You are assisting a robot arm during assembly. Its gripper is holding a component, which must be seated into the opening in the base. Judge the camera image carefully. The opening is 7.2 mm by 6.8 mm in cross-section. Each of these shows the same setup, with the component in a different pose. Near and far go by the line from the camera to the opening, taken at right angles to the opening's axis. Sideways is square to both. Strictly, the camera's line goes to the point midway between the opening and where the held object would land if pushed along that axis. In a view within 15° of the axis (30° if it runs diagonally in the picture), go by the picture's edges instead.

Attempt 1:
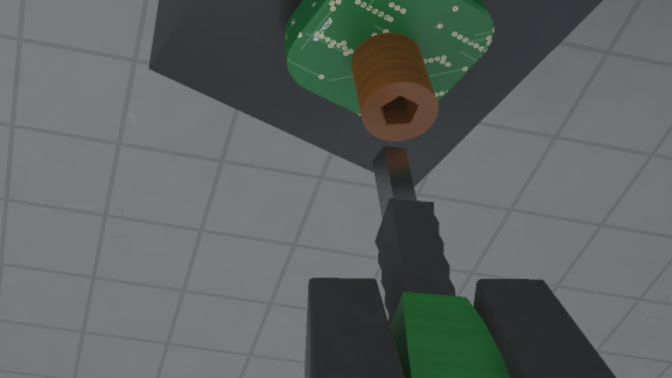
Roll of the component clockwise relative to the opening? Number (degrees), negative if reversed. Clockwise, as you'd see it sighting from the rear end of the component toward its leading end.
-24.2
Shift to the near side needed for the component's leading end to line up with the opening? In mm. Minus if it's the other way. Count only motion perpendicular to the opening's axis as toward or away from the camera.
+3.2
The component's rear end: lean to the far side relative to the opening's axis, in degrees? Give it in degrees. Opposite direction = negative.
+2.0

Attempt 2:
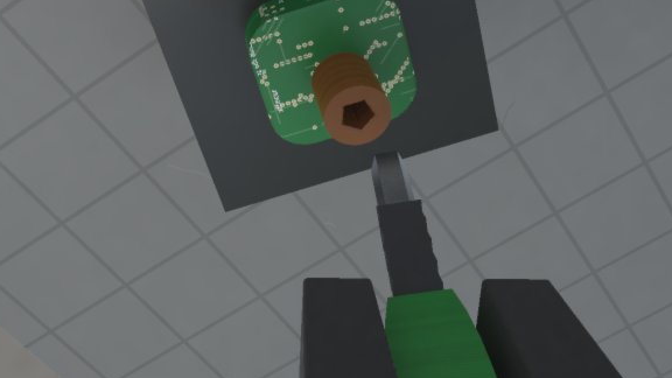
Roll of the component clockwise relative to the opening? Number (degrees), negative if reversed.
+4.4
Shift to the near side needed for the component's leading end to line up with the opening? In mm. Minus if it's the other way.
-2.3
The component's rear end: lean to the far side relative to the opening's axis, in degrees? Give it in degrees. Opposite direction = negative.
+7.0

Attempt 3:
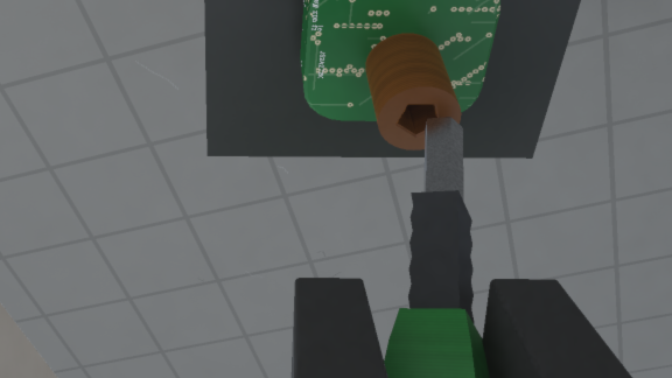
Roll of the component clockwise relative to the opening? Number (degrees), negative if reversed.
-23.2
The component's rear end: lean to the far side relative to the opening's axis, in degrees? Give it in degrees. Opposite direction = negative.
+15.6

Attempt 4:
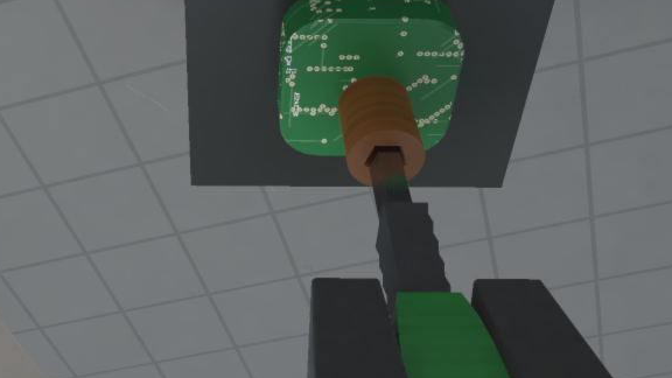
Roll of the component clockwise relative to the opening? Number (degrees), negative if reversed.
0.0
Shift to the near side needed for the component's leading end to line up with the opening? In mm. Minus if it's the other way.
0.0
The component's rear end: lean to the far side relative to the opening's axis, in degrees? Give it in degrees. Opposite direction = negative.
0.0

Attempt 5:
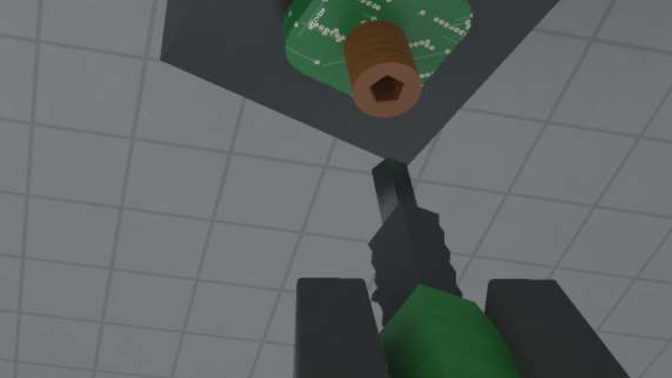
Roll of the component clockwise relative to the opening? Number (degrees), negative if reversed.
-5.3
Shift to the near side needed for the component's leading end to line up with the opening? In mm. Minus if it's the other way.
+0.2
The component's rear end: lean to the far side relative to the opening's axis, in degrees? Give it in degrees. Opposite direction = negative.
-2.8

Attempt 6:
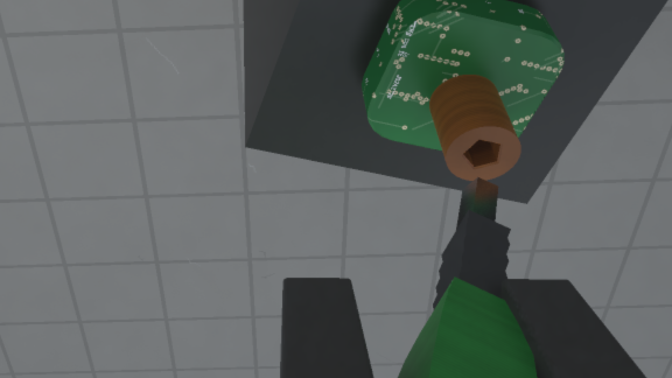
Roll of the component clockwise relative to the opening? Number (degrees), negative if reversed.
+0.2
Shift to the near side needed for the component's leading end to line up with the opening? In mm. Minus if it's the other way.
+0.1
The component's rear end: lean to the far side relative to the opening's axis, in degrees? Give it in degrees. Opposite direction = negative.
-16.6
